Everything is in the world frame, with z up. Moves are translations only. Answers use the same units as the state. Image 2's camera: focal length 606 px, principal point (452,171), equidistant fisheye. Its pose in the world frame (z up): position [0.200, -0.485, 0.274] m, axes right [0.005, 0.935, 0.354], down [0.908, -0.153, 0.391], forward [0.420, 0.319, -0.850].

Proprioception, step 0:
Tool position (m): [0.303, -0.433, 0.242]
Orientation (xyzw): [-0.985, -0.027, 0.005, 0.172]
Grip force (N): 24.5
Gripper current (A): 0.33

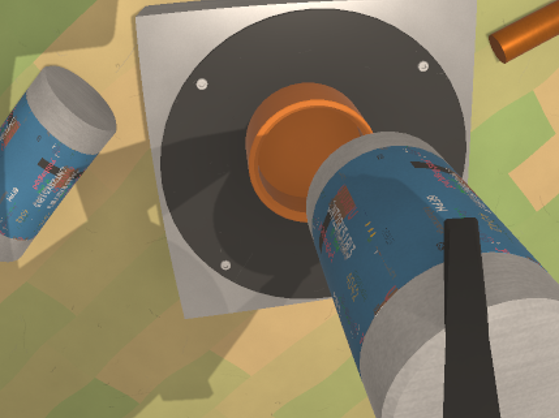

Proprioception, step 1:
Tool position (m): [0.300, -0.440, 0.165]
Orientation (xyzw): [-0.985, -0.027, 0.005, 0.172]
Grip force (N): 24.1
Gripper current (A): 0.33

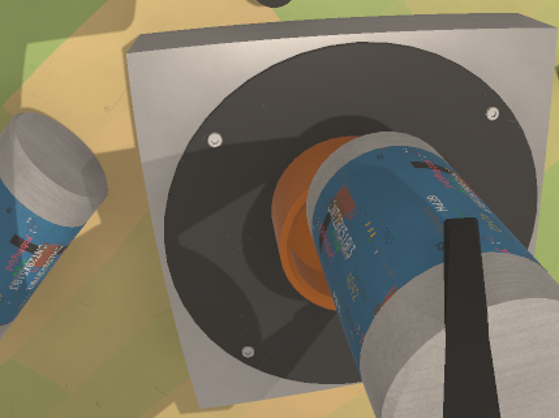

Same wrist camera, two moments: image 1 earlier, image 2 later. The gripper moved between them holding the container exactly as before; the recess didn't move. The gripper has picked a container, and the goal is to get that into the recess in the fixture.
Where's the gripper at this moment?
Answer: [0.300, -0.440, 0.165]
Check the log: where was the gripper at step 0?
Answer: [0.303, -0.433, 0.242]
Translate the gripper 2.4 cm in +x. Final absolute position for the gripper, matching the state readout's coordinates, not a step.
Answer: [0.324, -0.440, 0.165]
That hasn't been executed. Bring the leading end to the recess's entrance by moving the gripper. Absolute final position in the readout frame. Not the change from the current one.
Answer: [0.322, -0.446, 0.157]
